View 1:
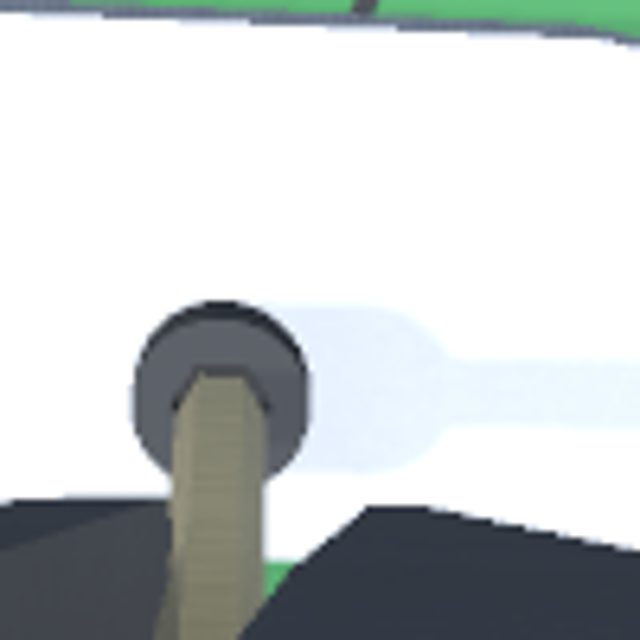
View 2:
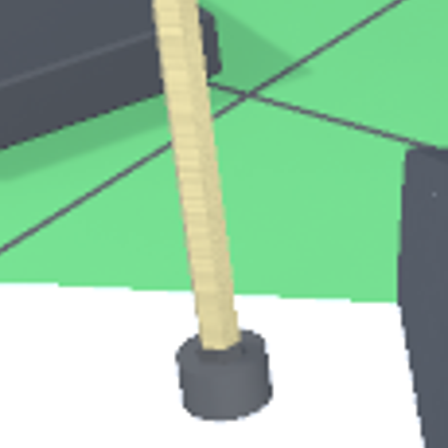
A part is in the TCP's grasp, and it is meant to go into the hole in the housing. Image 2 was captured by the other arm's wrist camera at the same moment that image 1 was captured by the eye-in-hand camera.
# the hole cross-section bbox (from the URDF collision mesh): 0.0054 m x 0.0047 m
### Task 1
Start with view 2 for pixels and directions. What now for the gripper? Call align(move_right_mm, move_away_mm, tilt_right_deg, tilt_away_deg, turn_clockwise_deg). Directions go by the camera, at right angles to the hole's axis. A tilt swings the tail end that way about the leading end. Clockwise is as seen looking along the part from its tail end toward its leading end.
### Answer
align(0.0, 0.0, 0, 0, 0)
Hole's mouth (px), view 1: (220, 407)
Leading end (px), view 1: (220, 412)
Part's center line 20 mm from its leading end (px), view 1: (217, 490)
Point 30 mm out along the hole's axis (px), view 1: (212, 537)
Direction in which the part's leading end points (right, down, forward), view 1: [-0.15, -0.28, 0.95]
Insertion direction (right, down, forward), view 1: [-0.15, -0.29, 0.94]
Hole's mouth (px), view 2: (221, 351)
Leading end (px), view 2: (219, 341)
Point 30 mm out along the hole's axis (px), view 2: (184, 98)
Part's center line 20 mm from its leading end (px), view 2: (197, 173)
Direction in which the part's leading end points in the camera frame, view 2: [0.09, 0.86, 0.51]
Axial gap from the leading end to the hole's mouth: 1.3 mm
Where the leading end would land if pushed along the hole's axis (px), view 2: (221, 351)
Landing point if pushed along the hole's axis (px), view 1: (221, 407)
